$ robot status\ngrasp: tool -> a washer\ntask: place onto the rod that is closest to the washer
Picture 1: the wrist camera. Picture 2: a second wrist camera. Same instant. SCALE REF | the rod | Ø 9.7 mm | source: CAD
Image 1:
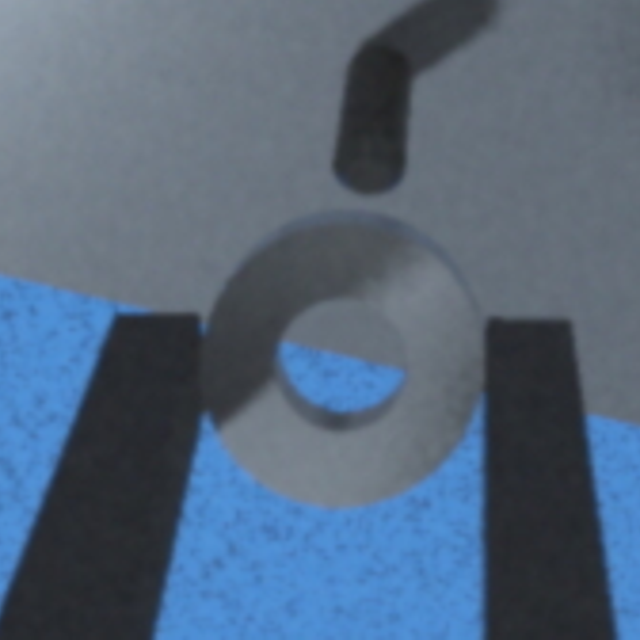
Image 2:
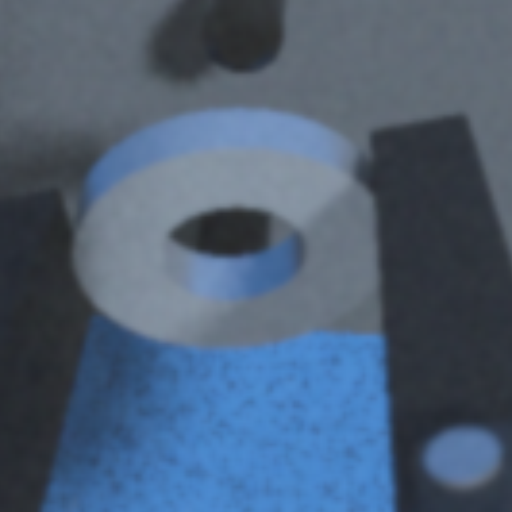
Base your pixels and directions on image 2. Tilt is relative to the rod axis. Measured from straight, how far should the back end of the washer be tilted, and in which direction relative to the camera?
20°, toward the camera

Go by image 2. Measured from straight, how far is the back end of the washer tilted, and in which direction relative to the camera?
20°, away from the camera

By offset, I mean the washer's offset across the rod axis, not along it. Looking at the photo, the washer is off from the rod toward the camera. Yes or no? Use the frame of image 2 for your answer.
No

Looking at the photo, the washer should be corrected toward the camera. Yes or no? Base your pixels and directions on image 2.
Yes

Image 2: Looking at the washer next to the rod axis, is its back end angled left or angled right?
right
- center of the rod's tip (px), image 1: (368, 175)
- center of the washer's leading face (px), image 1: (346, 346)
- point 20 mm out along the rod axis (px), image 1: (355, 285)
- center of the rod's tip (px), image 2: (241, 43)
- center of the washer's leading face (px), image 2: (231, 212)
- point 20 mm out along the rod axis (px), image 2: (231, 123)
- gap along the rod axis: 33 mm
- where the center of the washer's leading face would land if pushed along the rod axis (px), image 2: (247, 66)
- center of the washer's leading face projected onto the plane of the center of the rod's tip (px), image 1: (368, 156)
